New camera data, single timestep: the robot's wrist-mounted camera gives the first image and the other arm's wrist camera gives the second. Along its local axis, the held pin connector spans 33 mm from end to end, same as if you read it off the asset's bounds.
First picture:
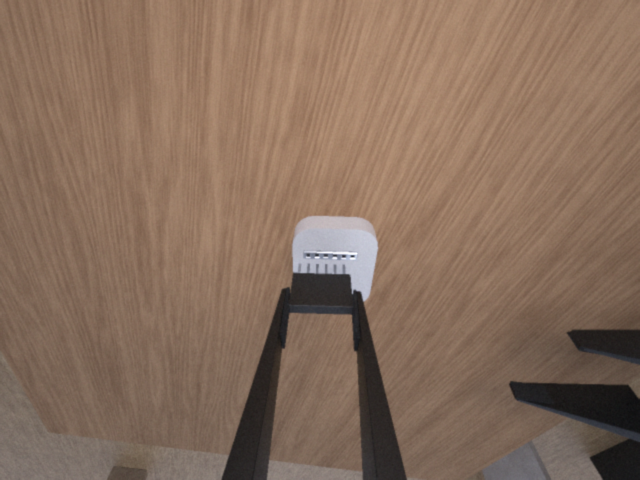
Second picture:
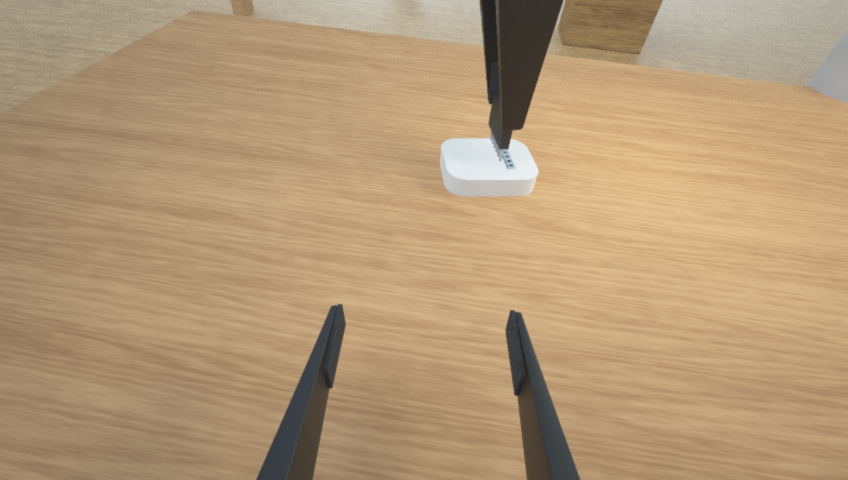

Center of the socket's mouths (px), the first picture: (330, 256)
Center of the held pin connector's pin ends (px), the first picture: (321, 264)
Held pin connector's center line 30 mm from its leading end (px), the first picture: (320, 304)
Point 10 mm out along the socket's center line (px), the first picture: (330, 267)
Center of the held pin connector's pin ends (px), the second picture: (495, 149)
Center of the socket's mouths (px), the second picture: (506, 154)
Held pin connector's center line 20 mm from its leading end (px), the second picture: (500, 122)
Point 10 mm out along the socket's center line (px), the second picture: (509, 140)
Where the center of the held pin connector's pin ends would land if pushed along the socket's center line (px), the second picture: (495, 150)
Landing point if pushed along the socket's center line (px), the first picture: (321, 264)

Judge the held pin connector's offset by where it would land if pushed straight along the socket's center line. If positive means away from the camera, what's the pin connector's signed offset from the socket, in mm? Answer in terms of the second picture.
+2.1 mm

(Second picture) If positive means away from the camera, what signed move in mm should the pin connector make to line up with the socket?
-2.1 mm

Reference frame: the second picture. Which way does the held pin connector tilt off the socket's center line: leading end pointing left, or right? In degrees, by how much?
Right, 1 deg
